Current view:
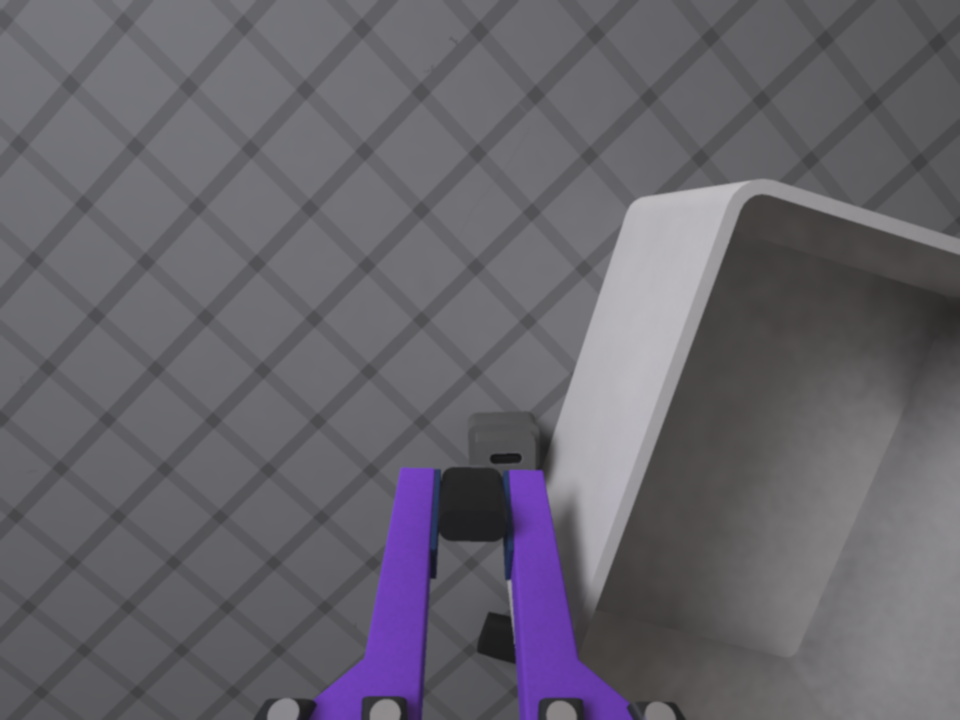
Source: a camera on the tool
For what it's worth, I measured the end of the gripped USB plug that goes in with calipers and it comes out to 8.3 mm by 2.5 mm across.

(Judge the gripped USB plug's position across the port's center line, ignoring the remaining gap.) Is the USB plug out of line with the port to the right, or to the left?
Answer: left
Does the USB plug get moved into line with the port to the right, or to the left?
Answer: right
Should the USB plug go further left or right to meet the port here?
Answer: right
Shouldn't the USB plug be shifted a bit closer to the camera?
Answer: No
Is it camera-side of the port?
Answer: Yes.
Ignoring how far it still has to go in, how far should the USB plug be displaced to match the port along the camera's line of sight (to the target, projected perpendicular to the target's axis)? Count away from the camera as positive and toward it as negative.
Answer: +4.8 mm
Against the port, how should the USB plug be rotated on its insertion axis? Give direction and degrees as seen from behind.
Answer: Anticlockwise 3°
